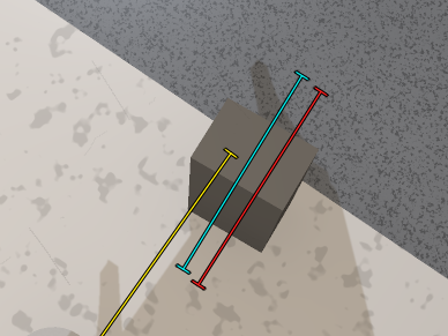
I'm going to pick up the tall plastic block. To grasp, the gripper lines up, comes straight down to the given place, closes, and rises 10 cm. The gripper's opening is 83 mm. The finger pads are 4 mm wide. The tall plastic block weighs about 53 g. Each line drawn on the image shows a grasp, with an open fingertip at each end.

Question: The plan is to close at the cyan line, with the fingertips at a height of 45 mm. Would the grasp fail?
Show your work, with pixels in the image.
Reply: Open fingertips: [183, 269] and [302, 75]
Way in: clear.
The fingers overlap it by 27 mm from their tips.
Width at the pads: 23 mm
Once gripped, the pads press on it head-on.
Weight: about 53 g
Center of mass: [246, 182], 3 mm horizontally from the middle of where it's gripped
The pads can hold that.
Answer: No.
